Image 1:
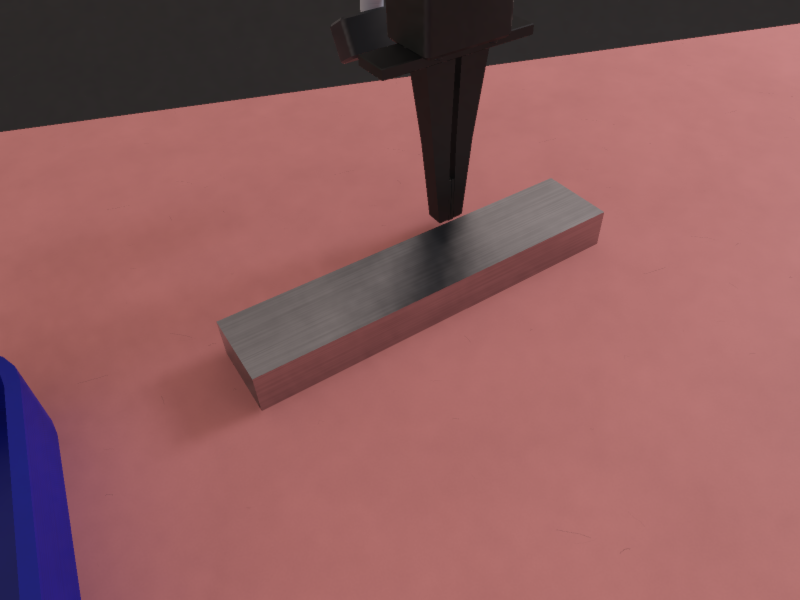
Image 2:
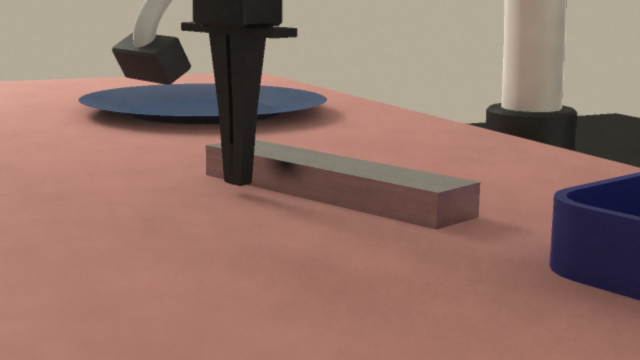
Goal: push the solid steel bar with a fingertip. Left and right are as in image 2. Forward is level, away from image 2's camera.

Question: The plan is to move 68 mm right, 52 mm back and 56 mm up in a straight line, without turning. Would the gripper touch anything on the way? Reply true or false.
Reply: false
